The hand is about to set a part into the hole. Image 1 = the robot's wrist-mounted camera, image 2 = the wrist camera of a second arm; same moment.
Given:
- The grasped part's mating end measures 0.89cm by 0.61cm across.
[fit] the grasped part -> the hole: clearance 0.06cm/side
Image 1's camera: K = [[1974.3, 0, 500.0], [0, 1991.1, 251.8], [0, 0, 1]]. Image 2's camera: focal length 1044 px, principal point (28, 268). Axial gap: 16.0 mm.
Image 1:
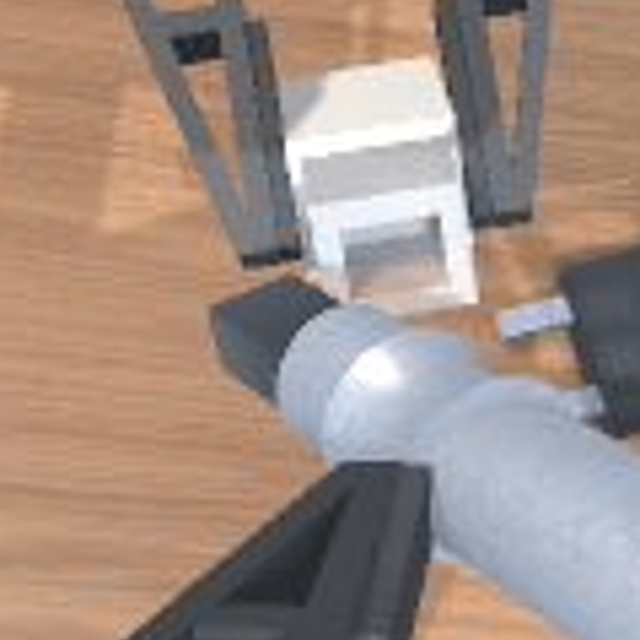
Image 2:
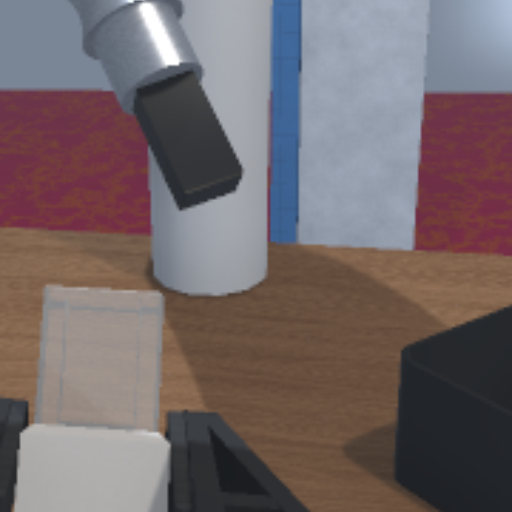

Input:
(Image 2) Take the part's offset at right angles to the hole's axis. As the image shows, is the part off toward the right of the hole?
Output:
Yes

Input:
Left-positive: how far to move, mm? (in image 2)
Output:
14.1 mm
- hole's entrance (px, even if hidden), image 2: (104, 300)
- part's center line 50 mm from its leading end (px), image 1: (562, 515)
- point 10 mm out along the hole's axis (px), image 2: (108, 231)
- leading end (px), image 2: (211, 192)

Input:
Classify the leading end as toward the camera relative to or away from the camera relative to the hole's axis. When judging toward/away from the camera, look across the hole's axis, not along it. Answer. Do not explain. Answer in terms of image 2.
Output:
toward

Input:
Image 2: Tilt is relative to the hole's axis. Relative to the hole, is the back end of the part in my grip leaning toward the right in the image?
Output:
No

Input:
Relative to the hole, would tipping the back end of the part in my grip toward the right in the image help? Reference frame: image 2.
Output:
Yes
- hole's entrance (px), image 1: (394, 257)
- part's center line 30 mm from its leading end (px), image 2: (129, 20)
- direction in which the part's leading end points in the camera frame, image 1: [-0.54, -0.25, 0.80]
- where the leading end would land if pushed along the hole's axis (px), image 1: (252, 263)

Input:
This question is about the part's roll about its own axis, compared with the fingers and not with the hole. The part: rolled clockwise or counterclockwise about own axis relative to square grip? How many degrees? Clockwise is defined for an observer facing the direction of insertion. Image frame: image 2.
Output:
counterclockwise, 11°
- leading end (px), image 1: (254, 319)
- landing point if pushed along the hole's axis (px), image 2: (207, 303)
